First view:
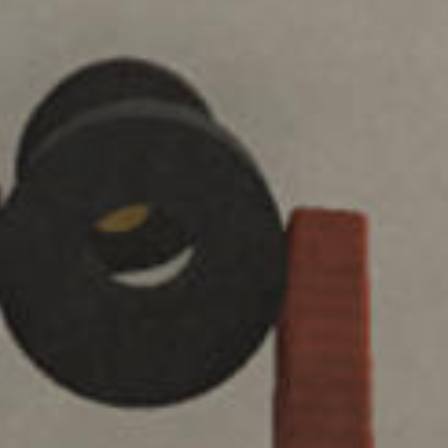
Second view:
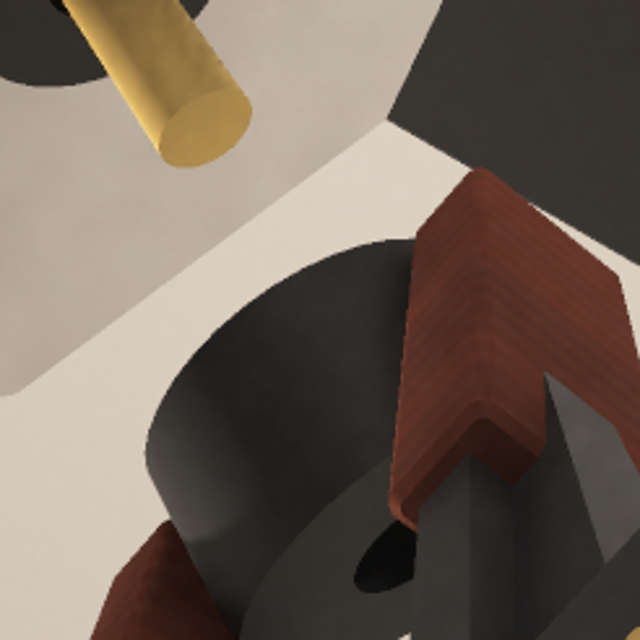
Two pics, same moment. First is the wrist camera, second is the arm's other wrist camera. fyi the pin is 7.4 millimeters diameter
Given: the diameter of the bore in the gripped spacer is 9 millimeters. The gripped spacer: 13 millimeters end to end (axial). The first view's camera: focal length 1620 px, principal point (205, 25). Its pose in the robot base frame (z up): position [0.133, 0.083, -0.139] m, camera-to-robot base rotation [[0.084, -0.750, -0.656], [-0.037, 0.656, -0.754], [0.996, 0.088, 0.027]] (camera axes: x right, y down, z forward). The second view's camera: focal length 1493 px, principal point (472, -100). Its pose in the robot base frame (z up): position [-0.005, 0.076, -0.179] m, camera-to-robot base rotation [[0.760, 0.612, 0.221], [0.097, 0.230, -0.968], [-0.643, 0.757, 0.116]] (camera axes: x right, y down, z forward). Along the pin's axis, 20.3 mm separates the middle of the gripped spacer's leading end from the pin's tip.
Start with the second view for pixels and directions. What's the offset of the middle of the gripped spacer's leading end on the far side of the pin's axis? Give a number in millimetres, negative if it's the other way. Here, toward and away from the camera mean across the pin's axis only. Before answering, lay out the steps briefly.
Leading end at (314, 372), pin at (206, 129)
Gap along the axis ≈ 20.3 mm
Pushed straight on, it lands at (178, 159)
Its miss has a component of 9.8 px away from the camera
Scale that way ≈ 8.41 px/mm
Offset = 9.8 / 8.41 = 1.2 mm
So: 1.2
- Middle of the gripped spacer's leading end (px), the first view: (142, 233)
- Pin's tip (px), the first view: (115, 194)
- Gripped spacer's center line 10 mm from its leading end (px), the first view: (140, 255)
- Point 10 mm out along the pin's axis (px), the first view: (111, 210)
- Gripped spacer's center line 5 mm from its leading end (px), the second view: (353, 433)
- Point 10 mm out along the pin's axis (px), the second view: (271, 225)
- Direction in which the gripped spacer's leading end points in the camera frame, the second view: [-0.55, -0.56, 0.62]
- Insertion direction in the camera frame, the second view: [-0.55, -0.56, 0.62]
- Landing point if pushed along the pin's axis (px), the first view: (145, 199)
